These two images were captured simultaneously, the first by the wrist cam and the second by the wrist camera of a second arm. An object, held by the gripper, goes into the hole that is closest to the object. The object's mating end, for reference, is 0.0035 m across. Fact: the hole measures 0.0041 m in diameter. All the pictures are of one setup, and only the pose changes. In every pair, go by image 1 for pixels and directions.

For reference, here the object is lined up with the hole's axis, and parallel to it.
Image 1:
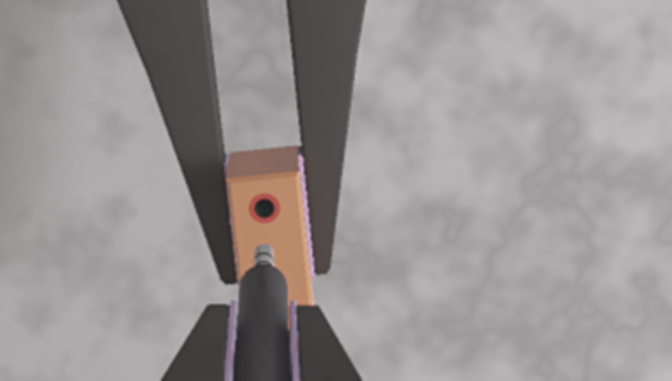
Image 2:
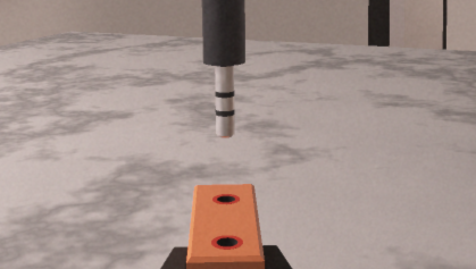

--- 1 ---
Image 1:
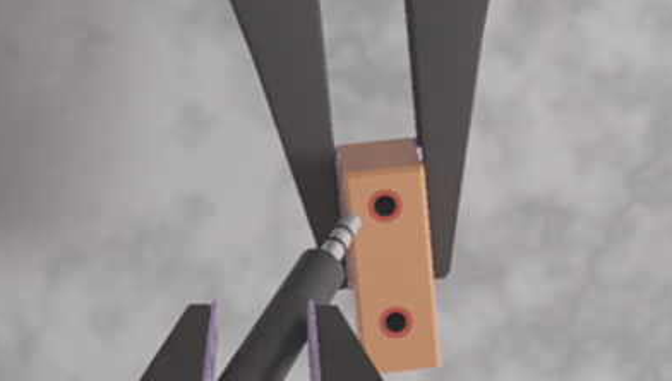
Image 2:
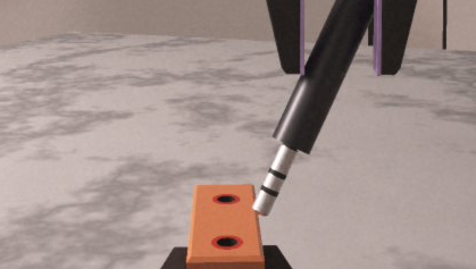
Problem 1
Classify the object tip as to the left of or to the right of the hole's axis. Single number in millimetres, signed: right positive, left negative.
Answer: -6.0

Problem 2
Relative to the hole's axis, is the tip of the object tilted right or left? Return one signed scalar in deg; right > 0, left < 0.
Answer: +28

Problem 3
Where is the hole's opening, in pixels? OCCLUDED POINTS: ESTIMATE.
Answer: (385, 205)

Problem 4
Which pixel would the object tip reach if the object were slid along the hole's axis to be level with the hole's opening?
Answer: (350, 206)

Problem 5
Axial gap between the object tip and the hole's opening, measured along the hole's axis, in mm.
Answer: 5.9 mm

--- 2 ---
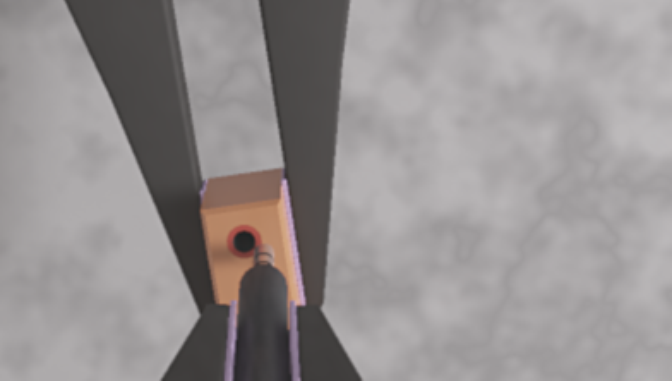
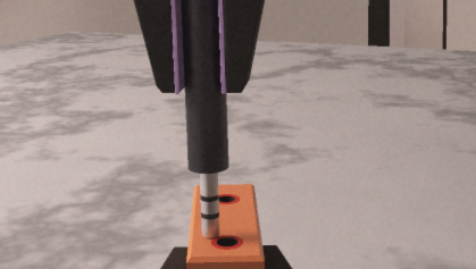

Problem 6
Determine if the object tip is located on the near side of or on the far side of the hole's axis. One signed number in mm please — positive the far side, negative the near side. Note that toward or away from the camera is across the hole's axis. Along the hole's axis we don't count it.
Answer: +1.5

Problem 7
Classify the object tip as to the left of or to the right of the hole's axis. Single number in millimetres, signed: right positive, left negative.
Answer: +3.5

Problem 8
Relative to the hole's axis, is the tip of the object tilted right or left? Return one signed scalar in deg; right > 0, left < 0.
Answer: -1

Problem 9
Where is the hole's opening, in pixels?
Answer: (244, 241)

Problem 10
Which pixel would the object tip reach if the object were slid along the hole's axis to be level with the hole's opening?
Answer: (263, 251)

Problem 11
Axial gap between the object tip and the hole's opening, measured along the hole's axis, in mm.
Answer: 0.2 mm
